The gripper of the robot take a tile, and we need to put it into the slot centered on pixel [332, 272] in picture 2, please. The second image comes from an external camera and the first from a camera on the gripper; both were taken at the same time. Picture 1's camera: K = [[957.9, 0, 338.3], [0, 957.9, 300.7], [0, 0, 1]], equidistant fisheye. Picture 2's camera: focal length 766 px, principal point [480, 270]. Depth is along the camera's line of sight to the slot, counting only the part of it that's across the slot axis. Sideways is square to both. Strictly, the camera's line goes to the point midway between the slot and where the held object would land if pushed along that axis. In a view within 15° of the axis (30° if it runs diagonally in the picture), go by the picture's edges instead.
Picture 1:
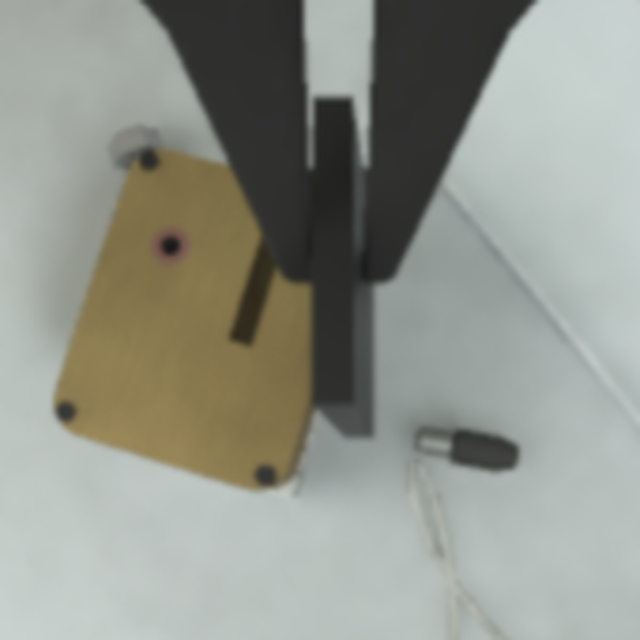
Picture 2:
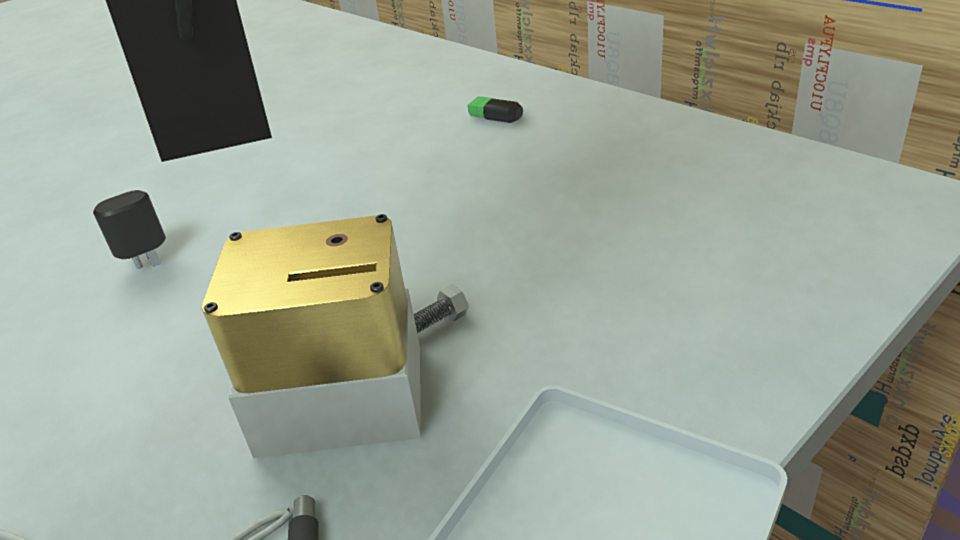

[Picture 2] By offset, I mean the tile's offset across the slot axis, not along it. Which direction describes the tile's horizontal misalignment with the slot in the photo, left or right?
Left

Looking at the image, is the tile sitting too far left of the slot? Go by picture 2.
Yes

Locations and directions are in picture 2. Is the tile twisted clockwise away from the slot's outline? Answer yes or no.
No

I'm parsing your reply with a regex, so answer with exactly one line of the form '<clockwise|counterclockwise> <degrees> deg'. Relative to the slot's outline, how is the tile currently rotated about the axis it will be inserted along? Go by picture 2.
counterclockwise 16 deg

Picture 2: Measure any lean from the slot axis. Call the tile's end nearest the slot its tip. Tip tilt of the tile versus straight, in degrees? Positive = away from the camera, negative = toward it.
-4°

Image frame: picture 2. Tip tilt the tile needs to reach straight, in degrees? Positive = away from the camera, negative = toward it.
+4°

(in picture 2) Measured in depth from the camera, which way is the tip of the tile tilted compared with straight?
Toward the camera

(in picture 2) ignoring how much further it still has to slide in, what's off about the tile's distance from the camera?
it's too close
